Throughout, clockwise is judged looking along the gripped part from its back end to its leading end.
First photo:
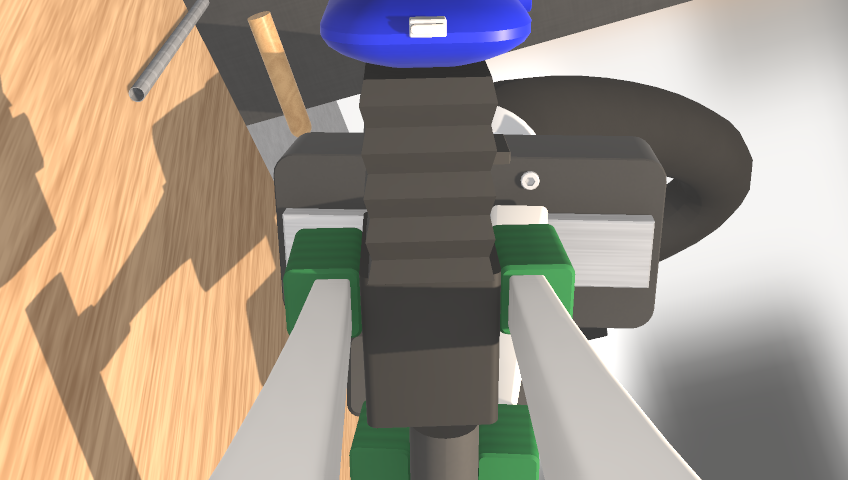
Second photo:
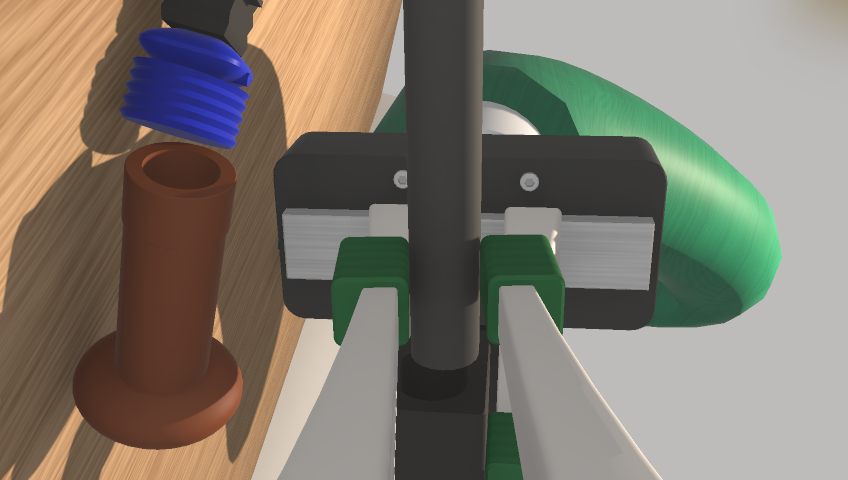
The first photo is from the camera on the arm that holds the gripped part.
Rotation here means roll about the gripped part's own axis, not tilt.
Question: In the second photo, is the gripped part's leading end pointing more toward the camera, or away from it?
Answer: toward

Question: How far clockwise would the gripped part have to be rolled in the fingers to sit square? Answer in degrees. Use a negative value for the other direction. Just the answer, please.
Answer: 0
